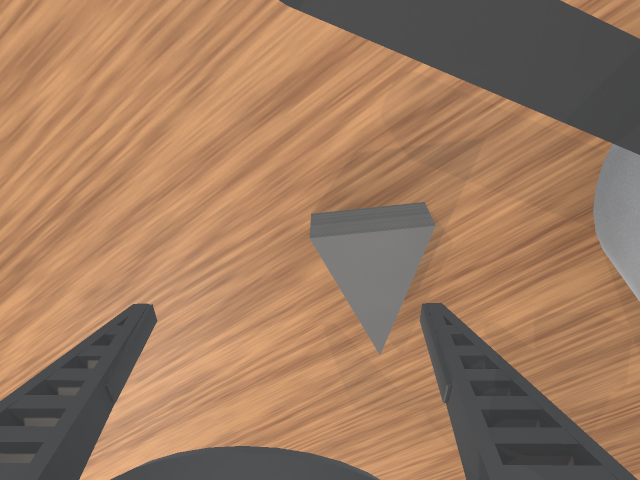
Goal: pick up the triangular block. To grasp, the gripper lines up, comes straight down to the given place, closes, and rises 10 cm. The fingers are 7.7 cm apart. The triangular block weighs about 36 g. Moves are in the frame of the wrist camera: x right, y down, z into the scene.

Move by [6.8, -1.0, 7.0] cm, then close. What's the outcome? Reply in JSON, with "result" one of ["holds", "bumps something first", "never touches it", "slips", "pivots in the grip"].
{"result": "bumps something first"}
